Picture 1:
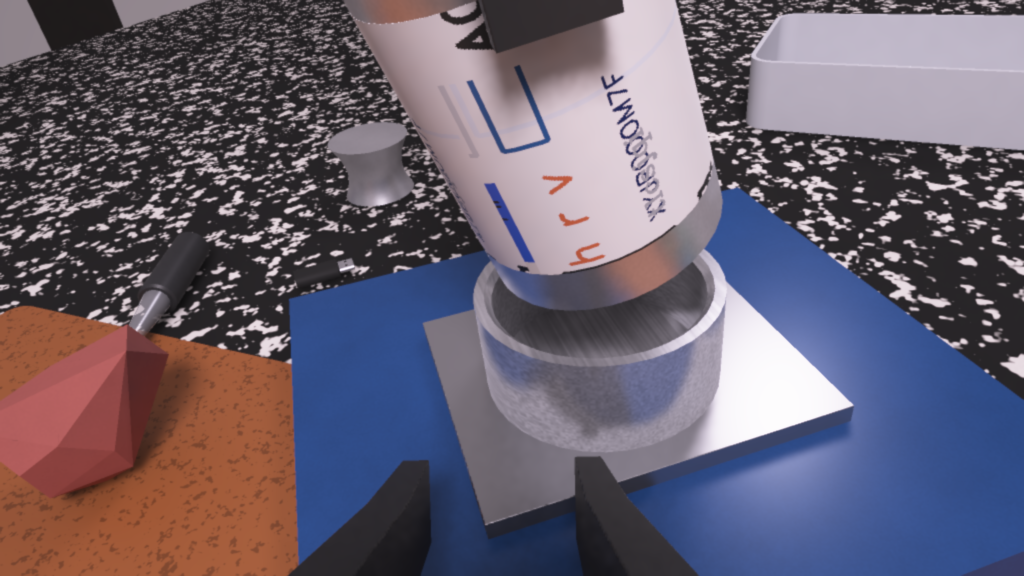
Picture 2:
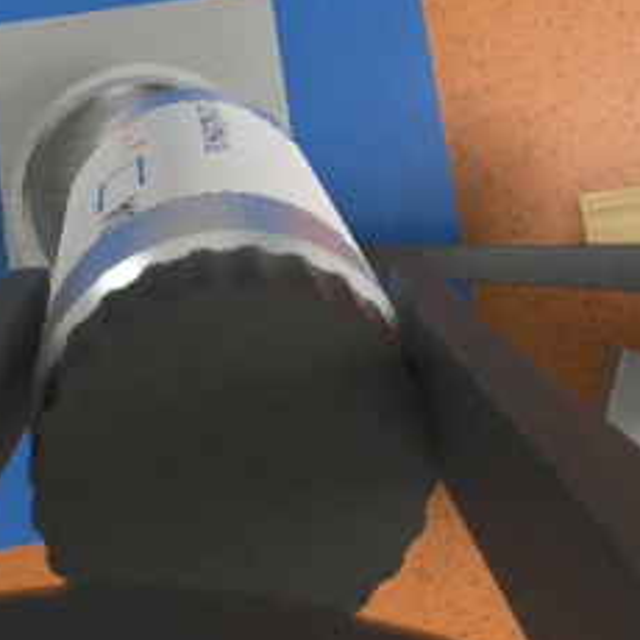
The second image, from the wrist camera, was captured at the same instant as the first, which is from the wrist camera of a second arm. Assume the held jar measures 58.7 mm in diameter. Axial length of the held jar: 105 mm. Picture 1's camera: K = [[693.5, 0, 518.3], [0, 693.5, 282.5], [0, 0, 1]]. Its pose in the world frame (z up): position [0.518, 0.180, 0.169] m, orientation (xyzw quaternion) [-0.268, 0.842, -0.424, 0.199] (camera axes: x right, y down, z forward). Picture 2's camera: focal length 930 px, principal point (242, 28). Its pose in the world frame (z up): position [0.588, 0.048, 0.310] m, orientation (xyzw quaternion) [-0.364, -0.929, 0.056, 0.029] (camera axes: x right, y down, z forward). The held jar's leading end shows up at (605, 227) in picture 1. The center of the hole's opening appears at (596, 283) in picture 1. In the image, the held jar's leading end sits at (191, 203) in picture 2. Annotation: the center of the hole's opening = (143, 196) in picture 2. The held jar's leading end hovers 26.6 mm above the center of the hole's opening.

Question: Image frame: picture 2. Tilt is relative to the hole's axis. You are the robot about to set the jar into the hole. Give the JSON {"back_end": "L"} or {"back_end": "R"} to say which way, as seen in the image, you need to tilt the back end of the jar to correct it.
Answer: {"back_end": "L"}
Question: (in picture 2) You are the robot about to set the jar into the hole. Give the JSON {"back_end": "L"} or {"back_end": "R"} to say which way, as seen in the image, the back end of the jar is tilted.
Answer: {"back_end": "R"}
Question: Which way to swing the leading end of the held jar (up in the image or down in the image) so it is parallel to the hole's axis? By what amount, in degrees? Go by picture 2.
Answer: Down, 16.7°
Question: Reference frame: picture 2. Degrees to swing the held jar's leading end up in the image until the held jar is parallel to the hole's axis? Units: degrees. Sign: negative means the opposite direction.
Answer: -16.7
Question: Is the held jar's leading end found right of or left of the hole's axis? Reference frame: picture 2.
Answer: Right
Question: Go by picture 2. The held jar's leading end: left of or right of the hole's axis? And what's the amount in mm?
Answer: Right, 14.2 mm
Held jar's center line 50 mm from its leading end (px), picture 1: (535, 52)
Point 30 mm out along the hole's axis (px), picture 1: (591, 191)
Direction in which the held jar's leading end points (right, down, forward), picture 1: [0.37, 0.68, 0.64]
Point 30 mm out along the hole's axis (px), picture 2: (132, 203)
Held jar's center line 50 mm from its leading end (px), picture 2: (207, 294)
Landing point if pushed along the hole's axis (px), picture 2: (195, 197)
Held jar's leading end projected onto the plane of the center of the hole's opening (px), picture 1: (608, 311)
